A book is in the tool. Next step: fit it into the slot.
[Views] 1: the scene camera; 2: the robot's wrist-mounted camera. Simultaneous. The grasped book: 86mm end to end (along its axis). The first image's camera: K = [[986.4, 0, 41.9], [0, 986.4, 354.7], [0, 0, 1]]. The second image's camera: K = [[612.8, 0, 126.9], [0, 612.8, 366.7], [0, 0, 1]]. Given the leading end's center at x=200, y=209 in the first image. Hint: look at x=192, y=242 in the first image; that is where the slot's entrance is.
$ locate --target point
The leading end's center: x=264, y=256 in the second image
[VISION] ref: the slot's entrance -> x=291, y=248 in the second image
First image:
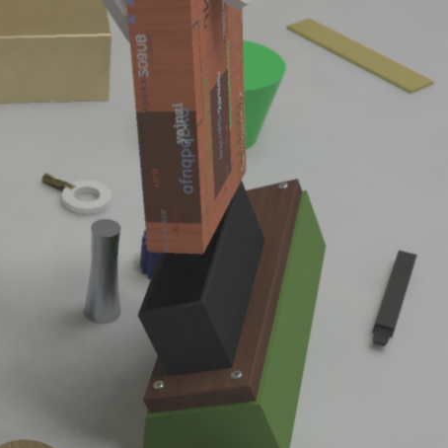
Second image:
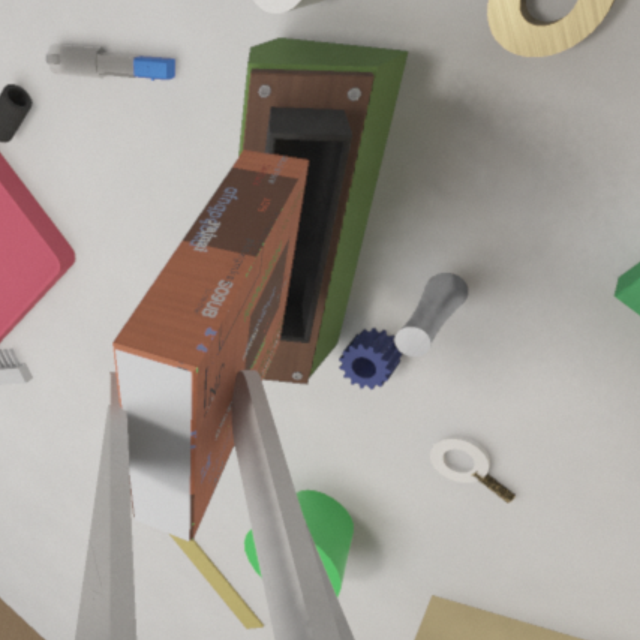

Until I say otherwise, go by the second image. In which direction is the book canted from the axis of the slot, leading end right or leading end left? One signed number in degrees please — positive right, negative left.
16

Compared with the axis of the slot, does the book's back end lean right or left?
left

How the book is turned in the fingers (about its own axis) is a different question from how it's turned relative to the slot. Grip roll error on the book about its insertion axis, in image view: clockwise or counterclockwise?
counterclockwise

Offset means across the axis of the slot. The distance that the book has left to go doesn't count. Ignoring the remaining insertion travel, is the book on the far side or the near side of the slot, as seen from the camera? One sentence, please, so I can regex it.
It is on the near side.

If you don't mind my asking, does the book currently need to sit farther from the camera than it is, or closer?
farther

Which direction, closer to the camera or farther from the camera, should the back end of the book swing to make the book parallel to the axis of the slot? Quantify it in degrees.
8° closer

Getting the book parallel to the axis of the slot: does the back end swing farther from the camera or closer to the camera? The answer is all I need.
closer
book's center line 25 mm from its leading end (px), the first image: x=196, y=141
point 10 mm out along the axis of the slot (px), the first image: x=182, y=220
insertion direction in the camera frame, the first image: [0.43, 0.74, 0.52]
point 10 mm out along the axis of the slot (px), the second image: x=292, y=262
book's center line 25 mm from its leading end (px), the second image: x=239, y=303
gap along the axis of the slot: 15.0 mm
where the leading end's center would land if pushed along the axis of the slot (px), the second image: x=264, y=236
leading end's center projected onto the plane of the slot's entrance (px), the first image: x=214, y=243
